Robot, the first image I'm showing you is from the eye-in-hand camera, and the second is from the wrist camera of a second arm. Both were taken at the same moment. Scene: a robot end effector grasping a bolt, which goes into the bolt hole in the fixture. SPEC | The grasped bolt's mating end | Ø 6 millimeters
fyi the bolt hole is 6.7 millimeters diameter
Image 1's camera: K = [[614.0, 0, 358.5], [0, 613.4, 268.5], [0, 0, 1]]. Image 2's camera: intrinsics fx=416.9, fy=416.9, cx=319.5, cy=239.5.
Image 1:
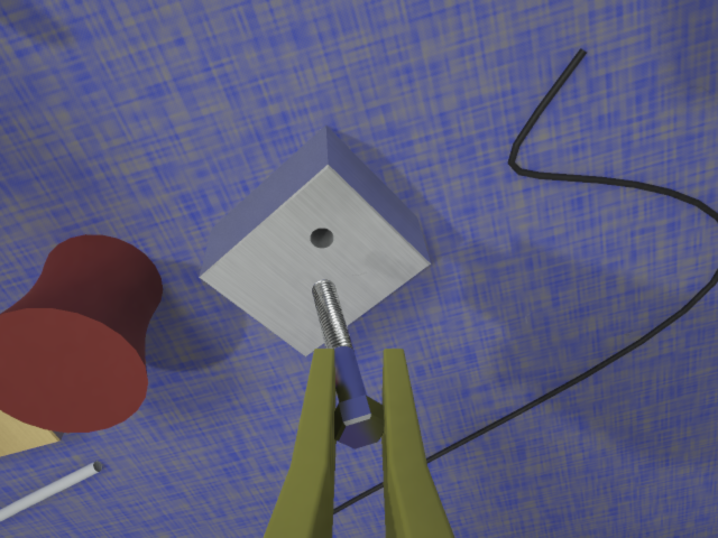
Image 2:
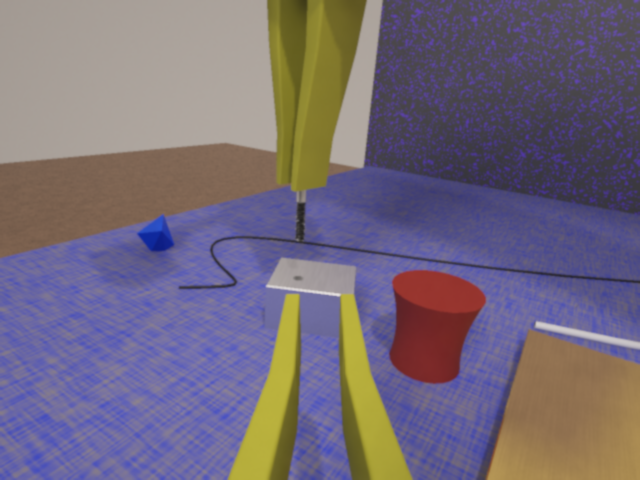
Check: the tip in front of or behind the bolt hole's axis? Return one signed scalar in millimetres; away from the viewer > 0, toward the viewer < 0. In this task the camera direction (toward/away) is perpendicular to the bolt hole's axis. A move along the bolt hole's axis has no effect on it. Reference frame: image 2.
-0.5
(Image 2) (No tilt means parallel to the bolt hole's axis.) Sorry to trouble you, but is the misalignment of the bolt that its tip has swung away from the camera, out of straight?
No
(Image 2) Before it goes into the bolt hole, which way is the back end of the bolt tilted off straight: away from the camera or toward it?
The back end is tilted 10.2° away from the camera.
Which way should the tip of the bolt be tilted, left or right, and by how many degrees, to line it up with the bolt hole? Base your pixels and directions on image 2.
Left, 1.6 degrees
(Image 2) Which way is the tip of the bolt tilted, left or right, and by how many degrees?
Right, 1.6 degrees
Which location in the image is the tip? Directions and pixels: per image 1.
[323, 288]
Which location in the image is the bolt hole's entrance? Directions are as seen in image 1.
[322, 238]
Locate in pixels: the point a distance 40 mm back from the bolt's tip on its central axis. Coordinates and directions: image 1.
[358, 420]
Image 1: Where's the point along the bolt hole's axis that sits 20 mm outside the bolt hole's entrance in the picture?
[323, 279]
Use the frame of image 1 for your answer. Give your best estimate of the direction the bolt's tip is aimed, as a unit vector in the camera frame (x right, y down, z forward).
[-0.22, -0.62, 0.75]
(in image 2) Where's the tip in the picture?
[299, 240]
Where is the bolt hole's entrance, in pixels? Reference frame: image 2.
[298, 278]
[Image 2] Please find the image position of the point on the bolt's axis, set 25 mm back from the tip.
[301, 197]
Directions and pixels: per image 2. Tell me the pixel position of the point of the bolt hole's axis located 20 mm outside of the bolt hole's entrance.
[300, 247]
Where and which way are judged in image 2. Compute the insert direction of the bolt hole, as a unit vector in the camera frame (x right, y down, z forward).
[-0.08, 0.93, 0.35]
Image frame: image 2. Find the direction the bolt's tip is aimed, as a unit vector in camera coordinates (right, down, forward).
[-0.05, 0.98, 0.18]
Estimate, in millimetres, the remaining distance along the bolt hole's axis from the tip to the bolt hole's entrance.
24.9 mm
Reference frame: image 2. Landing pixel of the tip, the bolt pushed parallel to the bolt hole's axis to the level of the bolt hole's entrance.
[297, 278]
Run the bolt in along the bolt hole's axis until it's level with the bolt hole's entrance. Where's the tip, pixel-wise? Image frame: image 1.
[321, 235]
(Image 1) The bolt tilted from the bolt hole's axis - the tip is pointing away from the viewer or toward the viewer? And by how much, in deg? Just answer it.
Toward, 5.3°
